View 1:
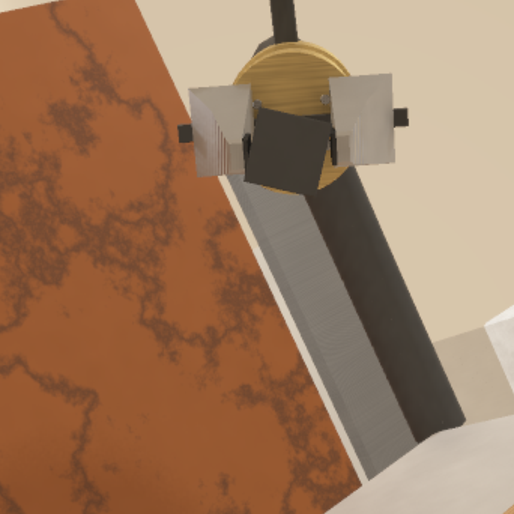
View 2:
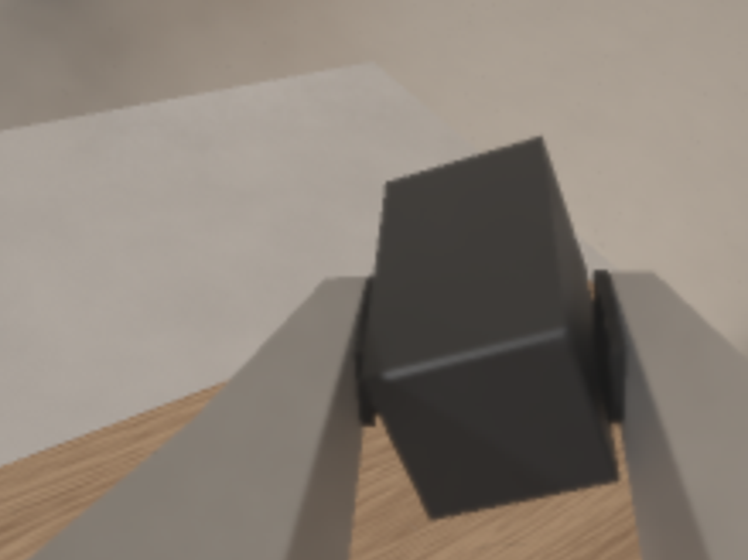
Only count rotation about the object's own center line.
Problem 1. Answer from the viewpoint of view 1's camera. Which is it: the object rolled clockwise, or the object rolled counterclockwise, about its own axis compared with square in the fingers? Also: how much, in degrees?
clockwise, 17°
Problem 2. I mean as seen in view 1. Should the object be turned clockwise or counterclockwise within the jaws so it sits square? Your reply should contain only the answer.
counterclockwise
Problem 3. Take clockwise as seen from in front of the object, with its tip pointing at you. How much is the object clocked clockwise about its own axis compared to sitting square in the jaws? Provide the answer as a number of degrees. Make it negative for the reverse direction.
17
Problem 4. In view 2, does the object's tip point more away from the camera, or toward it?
away
